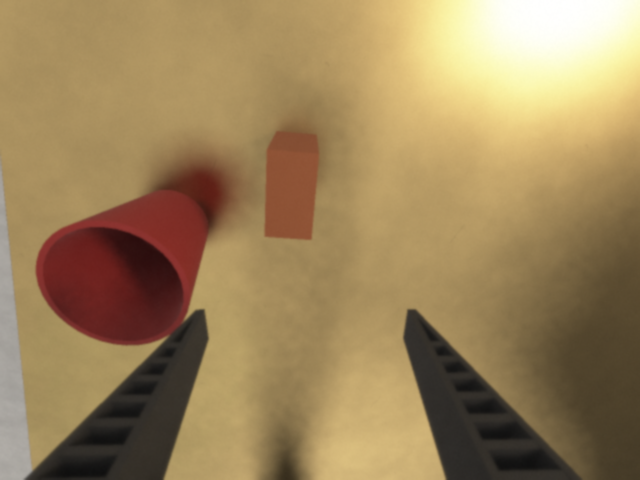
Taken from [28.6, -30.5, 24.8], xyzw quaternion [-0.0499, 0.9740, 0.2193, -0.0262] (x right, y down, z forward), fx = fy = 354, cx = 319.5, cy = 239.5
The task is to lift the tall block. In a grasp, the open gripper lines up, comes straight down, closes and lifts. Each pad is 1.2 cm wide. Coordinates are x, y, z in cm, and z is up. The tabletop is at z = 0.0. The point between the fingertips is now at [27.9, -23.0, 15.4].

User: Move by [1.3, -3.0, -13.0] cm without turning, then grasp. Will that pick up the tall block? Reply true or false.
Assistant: true
